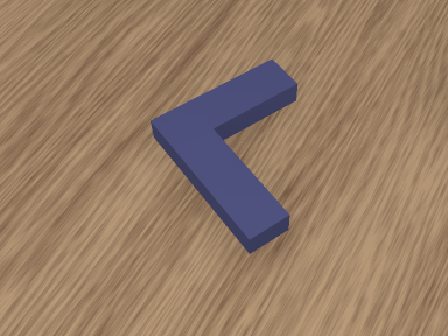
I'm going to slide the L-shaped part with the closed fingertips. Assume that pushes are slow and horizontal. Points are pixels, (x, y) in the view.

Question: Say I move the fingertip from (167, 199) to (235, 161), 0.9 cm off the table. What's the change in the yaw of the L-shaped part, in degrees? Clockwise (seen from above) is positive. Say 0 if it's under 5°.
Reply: -21
